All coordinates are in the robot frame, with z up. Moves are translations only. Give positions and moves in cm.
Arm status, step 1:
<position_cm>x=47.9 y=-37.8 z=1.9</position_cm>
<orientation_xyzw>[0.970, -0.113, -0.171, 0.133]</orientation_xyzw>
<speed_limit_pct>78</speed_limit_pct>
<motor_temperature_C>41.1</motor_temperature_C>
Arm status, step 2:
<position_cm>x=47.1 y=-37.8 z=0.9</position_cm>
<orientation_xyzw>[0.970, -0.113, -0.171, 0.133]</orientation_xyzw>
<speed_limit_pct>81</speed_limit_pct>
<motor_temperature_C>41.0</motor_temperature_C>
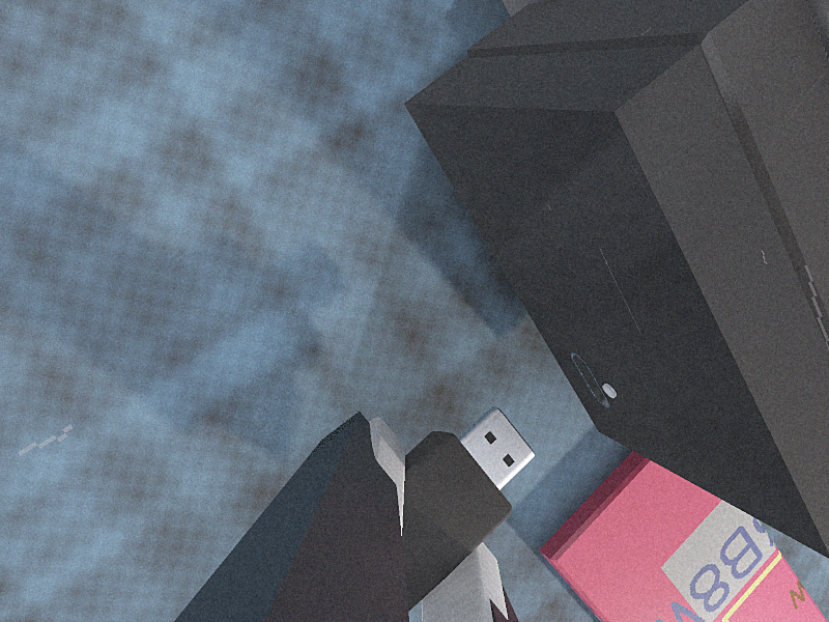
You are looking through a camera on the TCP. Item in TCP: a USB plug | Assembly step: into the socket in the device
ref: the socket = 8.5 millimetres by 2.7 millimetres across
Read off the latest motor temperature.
41.0 C
